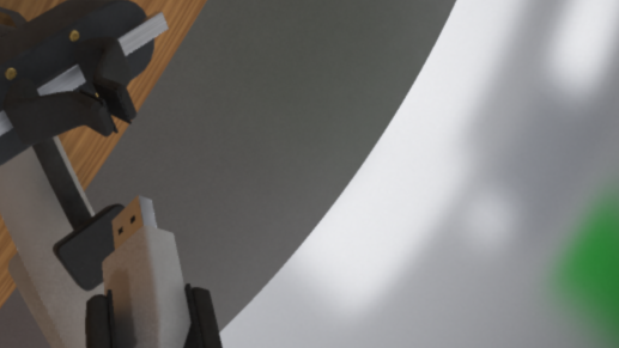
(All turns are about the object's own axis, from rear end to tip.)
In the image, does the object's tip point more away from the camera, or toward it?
away
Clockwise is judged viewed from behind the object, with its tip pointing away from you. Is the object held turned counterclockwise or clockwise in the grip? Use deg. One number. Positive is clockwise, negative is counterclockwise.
30.1
